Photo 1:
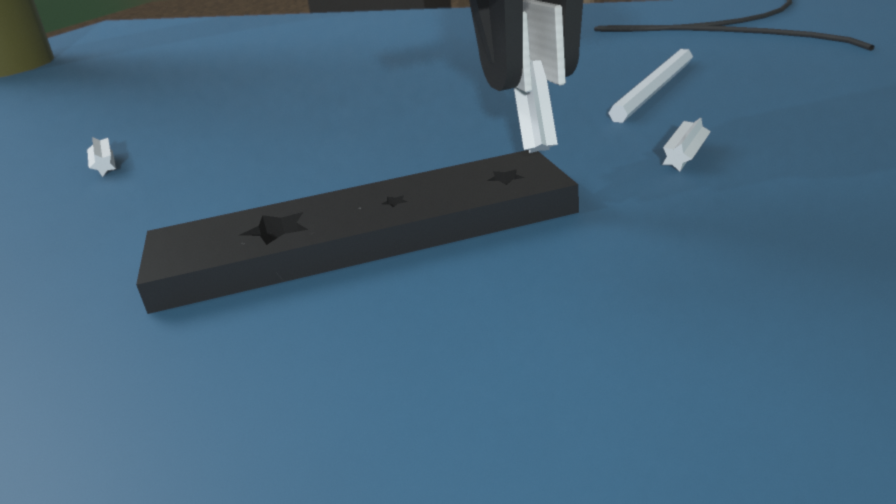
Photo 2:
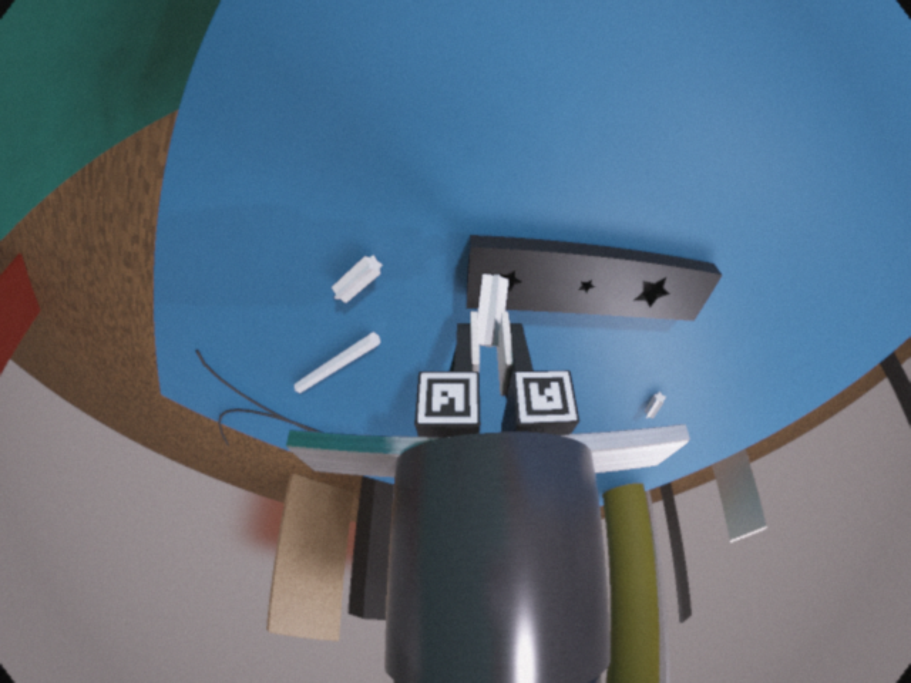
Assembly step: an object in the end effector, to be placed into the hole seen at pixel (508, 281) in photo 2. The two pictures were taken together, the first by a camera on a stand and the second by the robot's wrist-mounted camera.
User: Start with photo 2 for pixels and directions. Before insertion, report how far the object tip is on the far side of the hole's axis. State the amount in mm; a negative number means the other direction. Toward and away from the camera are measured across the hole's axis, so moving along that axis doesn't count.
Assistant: -11.9
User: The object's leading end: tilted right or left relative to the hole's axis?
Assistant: right
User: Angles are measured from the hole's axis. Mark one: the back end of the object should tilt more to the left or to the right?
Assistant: right
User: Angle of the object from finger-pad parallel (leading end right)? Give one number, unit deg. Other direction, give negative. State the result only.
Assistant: 8
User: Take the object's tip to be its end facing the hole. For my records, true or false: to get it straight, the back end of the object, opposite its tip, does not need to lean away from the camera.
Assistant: True
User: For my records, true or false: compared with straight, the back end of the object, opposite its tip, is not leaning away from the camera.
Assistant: False
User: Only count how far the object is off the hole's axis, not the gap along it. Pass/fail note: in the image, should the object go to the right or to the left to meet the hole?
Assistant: To the right
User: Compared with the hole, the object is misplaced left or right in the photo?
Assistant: Left
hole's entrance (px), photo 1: (505, 176)
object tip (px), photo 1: (540, 148)
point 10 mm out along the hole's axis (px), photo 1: (503, 146)
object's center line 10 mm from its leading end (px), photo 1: (535, 115)
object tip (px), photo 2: (494, 278)
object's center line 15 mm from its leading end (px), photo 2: (489, 316)
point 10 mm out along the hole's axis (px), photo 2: (510, 296)
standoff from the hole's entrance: 11.5 mm
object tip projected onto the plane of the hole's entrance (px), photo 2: (492, 260)
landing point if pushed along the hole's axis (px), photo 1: (541, 183)
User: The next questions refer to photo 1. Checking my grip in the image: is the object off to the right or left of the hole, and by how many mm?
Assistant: Right, 11.1 mm
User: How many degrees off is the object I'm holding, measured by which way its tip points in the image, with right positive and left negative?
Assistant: 6°
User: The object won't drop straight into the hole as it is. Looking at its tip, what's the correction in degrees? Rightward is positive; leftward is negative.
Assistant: -6°
